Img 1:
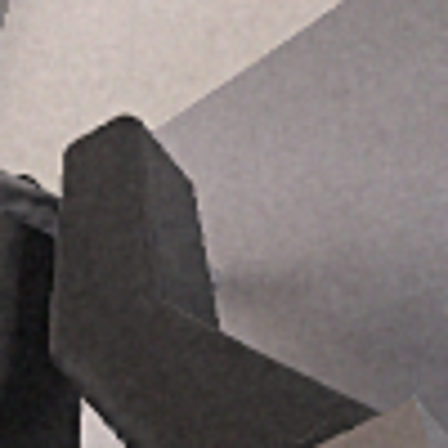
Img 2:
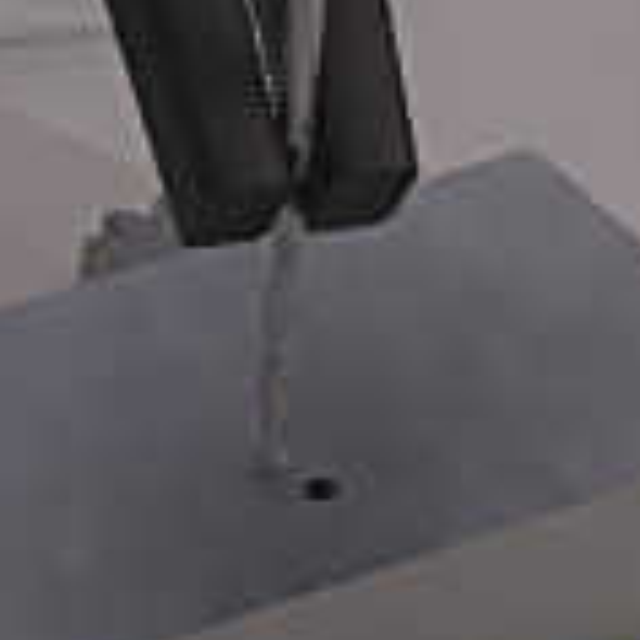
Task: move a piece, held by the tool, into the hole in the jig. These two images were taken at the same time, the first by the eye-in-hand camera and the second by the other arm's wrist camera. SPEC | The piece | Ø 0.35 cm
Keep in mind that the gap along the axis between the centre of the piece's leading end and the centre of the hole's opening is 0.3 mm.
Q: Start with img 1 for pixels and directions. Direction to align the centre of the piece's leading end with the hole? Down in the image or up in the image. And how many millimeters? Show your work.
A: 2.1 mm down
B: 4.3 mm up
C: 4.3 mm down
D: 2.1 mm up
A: Leading end at (212, 283), hole at (168, 251)
Gap along the axis ≈ 0.3 mm
Pushed straight in, it lands at (213, 283)
Its miss has a component of 36.4 px down in the image
Scale that way ≈ 8.53 px/mm
Offset = 36.4 / 8.53 = 4.3 mm
=> B
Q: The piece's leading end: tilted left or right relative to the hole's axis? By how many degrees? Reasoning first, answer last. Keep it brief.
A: Leading end at (212, 283)
30 mm back along its center line: (79, 226)
If it were straight, that would be at (108, 218)
The difference has a component of 29.4 px left
At about 10.21 px/mm, that's 29.4 / 10.21 = 2.9 mm
Its tail end leans asin(2.9 / 30) = 6° that way, so its leading end points right
=> 6° right
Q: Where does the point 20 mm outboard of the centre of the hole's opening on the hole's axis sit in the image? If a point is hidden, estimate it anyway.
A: (99, 207)
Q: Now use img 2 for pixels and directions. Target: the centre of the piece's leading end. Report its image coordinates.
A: (267, 462)
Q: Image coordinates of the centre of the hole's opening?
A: (321, 489)
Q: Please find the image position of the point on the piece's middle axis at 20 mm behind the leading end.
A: (282, 277)
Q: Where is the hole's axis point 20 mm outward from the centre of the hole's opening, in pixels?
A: (317, 305)
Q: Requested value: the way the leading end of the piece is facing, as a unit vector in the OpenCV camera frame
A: [-0.02, 0.72, 0.70]
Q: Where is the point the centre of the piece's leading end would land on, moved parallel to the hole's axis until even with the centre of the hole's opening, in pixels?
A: (267, 464)
